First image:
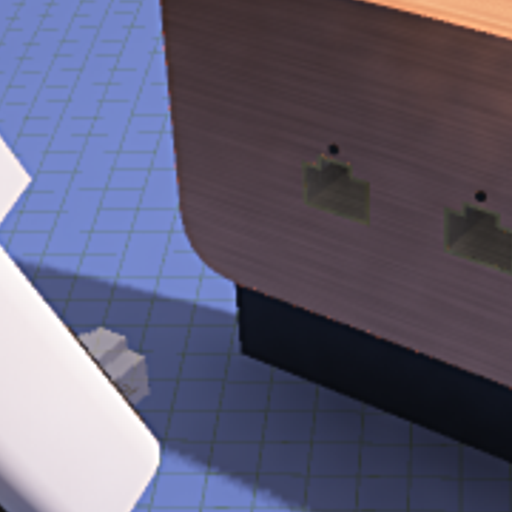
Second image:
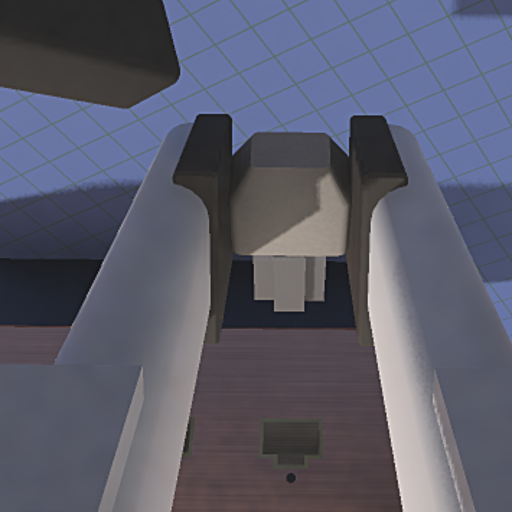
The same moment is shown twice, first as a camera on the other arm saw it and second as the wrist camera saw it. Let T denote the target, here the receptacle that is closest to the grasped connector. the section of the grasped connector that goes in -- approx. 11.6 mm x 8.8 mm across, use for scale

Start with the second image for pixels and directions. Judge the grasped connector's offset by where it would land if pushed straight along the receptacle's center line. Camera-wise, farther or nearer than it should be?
Nearer
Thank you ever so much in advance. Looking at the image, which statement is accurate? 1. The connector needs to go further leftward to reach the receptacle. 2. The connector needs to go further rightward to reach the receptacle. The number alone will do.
2
